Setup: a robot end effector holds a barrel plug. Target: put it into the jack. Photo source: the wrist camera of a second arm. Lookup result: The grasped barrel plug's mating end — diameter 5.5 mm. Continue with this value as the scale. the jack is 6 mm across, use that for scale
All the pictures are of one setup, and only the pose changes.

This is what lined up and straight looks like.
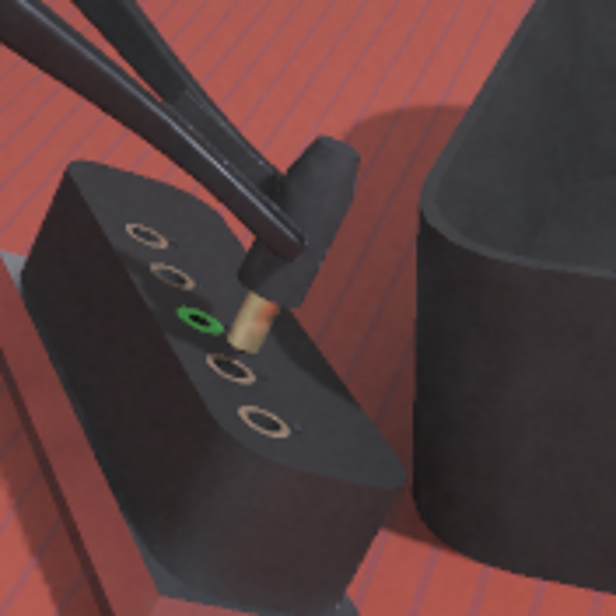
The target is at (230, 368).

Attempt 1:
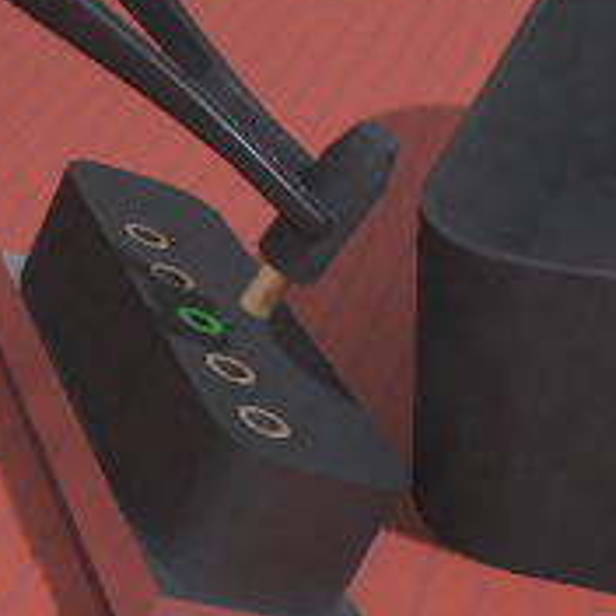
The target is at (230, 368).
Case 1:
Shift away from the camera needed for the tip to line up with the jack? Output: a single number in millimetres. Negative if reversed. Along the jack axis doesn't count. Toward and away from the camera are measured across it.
-1.2
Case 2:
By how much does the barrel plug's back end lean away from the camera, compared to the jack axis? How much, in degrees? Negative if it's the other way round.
-9
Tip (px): (251, 310)

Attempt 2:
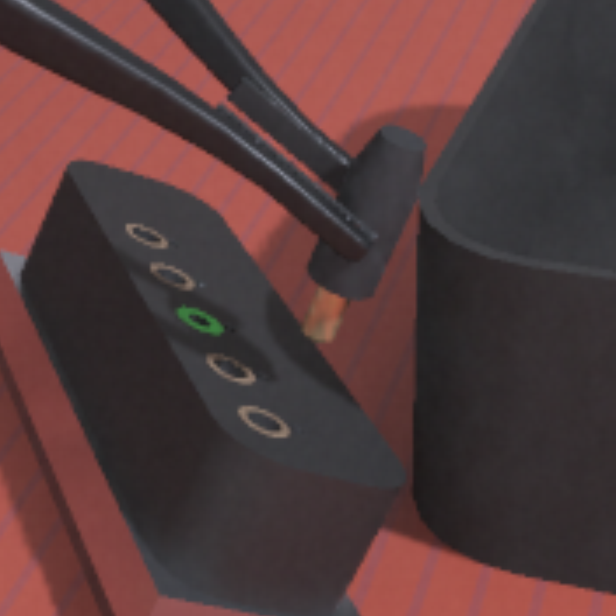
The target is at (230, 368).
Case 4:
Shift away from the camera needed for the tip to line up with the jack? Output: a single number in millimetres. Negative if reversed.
0.7
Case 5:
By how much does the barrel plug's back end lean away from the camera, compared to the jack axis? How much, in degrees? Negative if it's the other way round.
-11
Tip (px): (315, 335)
